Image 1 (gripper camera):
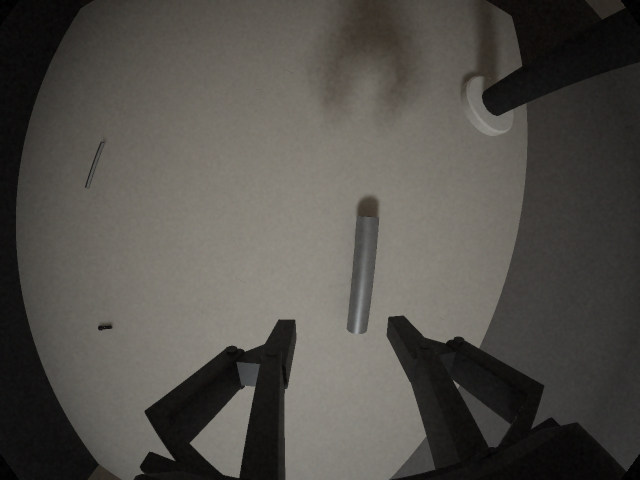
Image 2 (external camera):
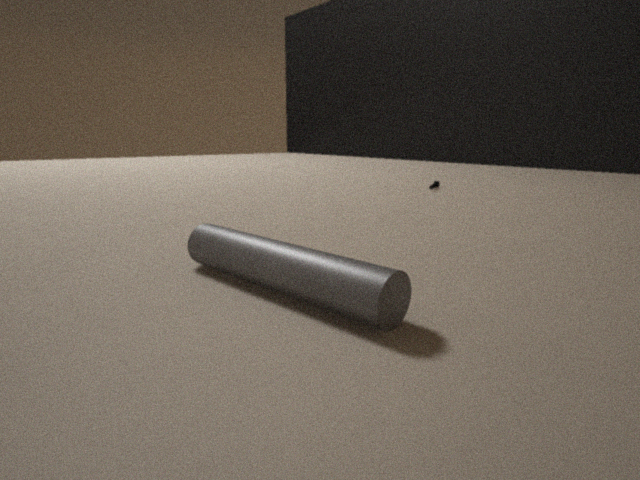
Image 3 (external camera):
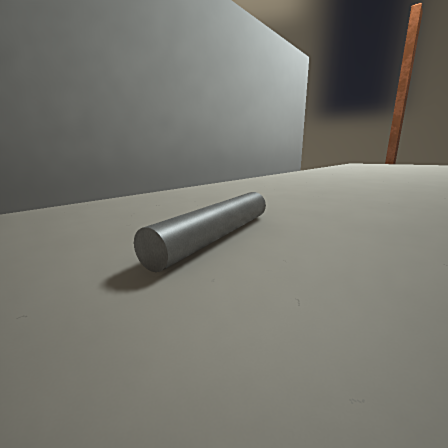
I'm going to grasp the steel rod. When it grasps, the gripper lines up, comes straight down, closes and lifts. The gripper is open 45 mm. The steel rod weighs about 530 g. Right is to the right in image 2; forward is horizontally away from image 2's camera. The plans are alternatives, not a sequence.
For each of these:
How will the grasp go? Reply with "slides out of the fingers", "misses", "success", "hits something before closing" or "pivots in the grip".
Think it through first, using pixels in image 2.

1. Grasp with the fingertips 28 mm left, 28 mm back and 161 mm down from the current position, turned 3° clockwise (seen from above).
Open fingertips: (265, 294) and (330, 271)
Their height above the table: 8 mm
Way in: clear.
The fingers overlap it by 18 mm from their tips.
Width at the pads: 24 mm
Once gripped, the pads press on it head-on.
Weight: about 530 g
Center of mass: (281, 266), 14 mm horizontally from the middle of where it's gripped
The pads can hold that.
Answer: success

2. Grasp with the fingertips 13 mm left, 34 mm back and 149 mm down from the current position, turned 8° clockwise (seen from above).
Open fingertips: (295, 273) and (363, 253)
Their height above the table: 20 mm
Way in: clear.
The fingers overlap it by 5 mm from their tips.
They meet a corner or a slope.
That's too steep for friction to hold.
Answer: slides out of the fingers
